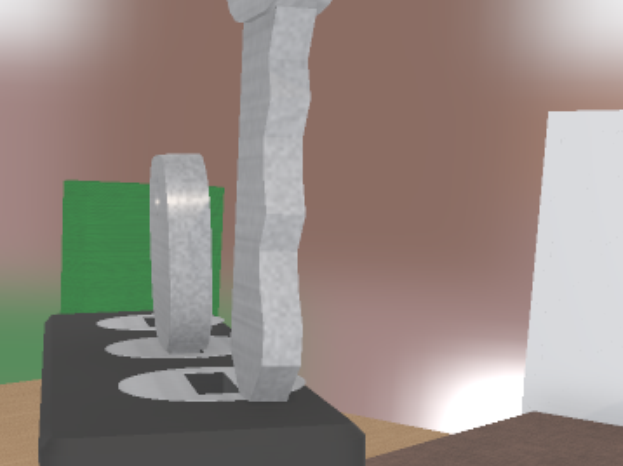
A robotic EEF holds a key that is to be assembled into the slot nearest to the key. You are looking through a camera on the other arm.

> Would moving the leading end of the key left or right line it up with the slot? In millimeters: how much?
3.9 mm left

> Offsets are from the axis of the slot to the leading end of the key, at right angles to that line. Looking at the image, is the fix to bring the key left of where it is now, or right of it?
The fix is to bring it left.

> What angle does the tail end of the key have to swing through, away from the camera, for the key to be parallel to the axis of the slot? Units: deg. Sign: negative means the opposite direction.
-1
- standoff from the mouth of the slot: 0.2 mm
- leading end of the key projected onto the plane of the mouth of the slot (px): [262, 401]
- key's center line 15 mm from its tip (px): [272, 189]
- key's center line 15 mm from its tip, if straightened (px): [259, 189]
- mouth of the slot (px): [211, 383]
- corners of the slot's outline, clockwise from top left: [183, 373], [223, 372], [243, 393], [198, 395]
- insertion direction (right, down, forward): [0.03, 0.99, 0.16]
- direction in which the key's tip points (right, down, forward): [-0.03, 0.99, 0.15]
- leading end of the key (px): [262, 398]
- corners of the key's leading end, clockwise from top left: [239, 394], [275, 394], [286, 401], [249, 401]

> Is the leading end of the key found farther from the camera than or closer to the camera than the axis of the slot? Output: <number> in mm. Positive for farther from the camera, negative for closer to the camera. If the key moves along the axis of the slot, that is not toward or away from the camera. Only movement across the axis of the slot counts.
-7.7

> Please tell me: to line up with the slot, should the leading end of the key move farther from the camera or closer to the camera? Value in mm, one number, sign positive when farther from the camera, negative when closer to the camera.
7.7

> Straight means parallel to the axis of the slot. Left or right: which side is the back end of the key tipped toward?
Right

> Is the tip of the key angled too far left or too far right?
Too far left
